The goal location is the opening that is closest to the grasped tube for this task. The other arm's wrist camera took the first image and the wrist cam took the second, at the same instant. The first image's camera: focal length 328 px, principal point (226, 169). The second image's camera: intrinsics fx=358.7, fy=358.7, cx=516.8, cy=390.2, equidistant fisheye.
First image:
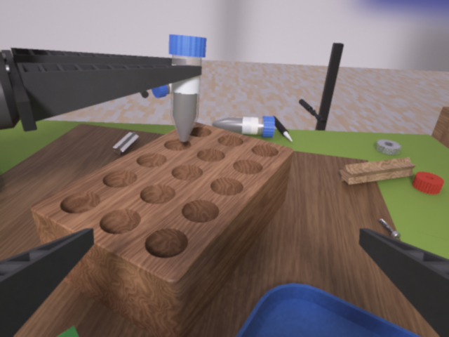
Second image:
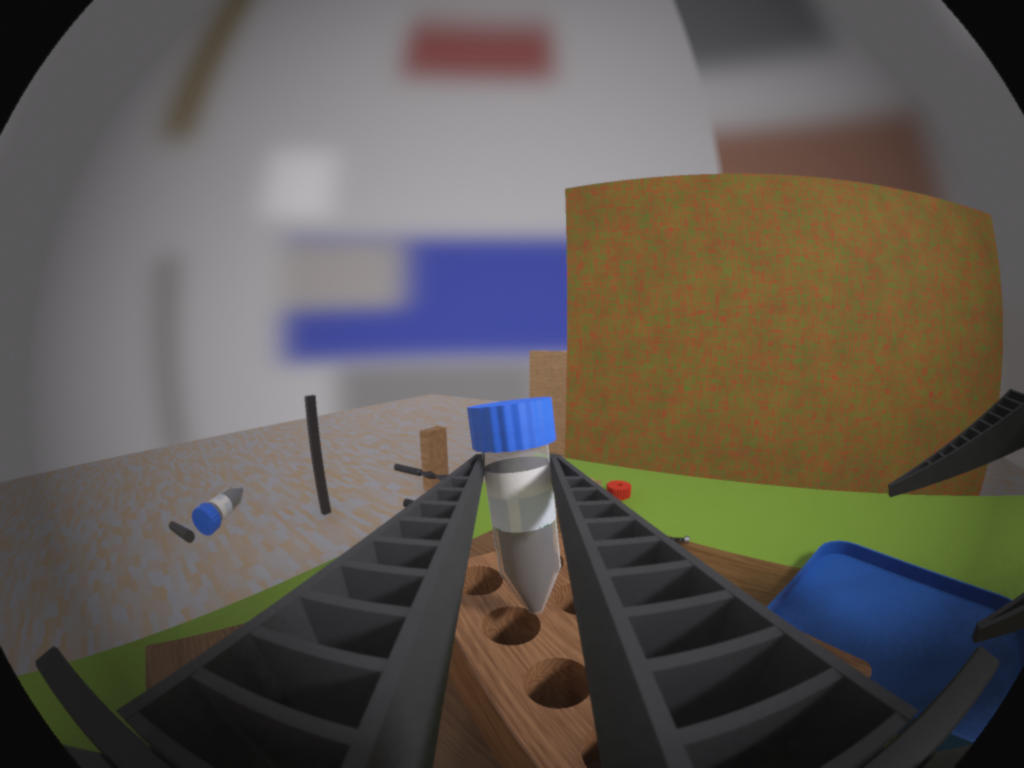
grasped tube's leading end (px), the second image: (535, 610)
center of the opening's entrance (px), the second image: (511, 624)
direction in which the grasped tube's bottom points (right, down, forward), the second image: [0.12, 0.99, 0.02]
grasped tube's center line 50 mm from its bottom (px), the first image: (185, 82)
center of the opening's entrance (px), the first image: (177, 144)
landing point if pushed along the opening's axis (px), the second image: (535, 623)
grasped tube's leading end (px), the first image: (183, 140)
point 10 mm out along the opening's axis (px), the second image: (511, 608)
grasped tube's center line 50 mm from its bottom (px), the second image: (521, 500)
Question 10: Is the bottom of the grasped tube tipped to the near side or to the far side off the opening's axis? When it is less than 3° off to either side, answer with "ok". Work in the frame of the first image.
near side
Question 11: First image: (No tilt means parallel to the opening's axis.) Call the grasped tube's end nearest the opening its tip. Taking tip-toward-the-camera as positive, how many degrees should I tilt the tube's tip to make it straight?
-9 degrees
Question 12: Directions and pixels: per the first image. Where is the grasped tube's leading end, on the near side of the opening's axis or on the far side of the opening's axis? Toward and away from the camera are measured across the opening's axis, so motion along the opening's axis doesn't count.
near side
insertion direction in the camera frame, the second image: [0.00, 0.99, 0.14]
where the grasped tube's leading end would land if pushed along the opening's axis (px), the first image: (183, 148)
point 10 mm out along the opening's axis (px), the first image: (177, 134)
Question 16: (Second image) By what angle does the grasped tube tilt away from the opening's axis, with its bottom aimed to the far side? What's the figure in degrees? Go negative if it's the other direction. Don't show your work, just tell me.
-7
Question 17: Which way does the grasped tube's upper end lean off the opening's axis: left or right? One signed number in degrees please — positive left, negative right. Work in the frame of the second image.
7
